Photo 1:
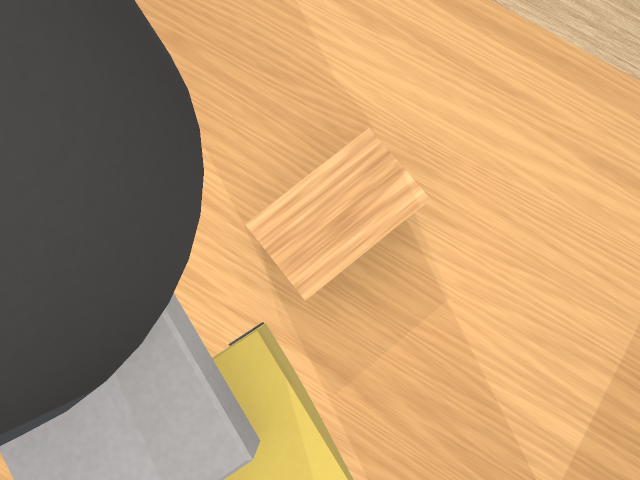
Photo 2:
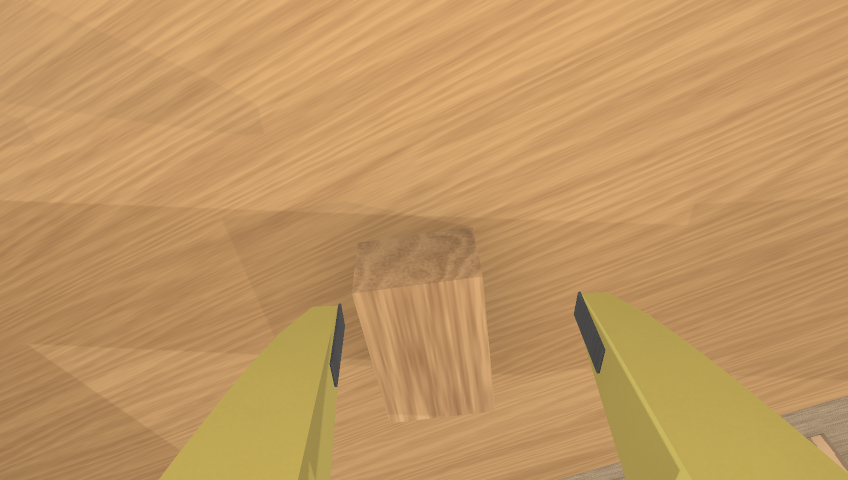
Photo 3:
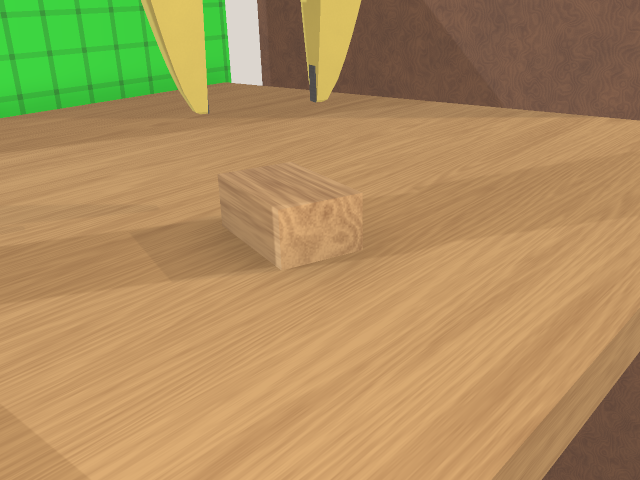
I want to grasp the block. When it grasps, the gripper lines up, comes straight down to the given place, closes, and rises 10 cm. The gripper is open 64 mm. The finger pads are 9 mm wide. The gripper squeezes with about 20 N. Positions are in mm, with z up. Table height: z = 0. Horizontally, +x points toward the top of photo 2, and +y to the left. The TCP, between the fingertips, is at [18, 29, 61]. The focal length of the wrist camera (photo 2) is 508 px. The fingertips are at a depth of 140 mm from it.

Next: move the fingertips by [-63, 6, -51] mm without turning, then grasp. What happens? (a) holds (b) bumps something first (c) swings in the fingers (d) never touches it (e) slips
a

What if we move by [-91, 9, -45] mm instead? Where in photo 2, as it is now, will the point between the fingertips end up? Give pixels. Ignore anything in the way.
[422, 388]

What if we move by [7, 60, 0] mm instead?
[233, 293]

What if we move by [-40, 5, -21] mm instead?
[434, 351]

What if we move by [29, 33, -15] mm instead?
[334, 192]
